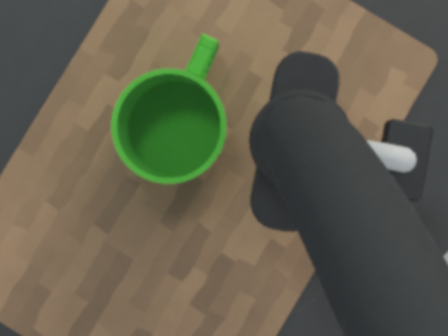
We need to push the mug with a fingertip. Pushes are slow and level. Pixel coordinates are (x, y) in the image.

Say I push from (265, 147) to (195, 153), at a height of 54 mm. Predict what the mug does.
It slides, and turns clockwise by about 20° (seen from above).

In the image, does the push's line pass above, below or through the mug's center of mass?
Below it

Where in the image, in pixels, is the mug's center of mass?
(176, 118)

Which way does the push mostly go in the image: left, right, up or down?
left
